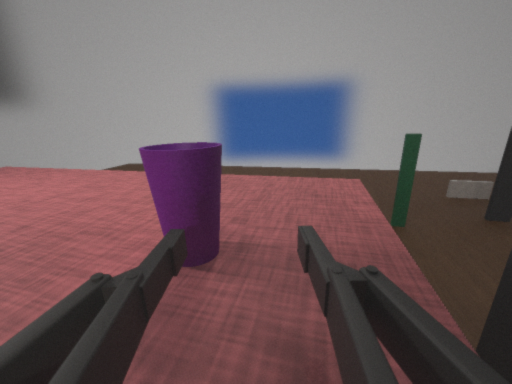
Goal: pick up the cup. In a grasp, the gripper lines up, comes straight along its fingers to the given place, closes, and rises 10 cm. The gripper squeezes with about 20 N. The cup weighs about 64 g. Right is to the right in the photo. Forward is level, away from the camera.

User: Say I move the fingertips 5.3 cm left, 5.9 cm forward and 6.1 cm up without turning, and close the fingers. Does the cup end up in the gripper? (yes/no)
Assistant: yes

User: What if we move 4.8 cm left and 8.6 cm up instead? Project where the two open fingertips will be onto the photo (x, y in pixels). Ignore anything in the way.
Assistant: [78, 101] and [213, 97]

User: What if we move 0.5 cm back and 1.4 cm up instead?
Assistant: [181, 225] and [299, 222]
